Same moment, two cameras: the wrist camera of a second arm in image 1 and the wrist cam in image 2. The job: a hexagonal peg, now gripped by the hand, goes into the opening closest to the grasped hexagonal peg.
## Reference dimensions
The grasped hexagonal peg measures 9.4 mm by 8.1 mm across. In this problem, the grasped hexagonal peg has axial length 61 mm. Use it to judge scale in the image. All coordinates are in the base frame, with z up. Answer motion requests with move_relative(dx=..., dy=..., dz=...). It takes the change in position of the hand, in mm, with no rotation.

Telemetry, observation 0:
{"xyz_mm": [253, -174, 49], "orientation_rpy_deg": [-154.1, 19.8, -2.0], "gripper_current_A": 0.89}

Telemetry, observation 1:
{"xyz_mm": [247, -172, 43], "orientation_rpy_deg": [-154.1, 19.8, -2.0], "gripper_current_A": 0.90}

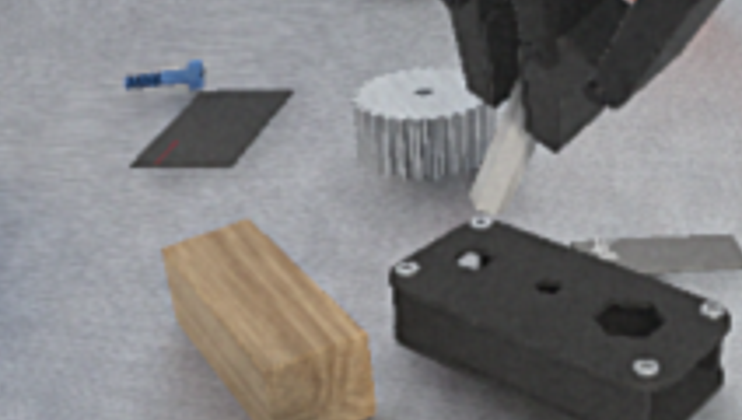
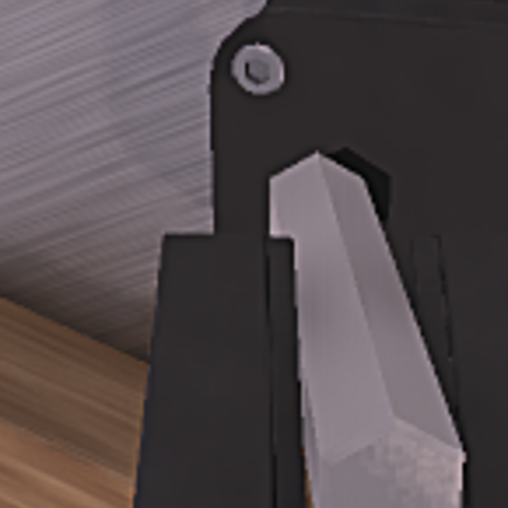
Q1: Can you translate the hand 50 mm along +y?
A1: move_relative(dx=0, dy=50, dz=0)

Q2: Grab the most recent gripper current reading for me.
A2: 0.90 A

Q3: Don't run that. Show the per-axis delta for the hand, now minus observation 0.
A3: [-6, 2, -6]

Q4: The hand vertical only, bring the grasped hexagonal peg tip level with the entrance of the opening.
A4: move_relative(dx=0, dy=0, dz=-12)
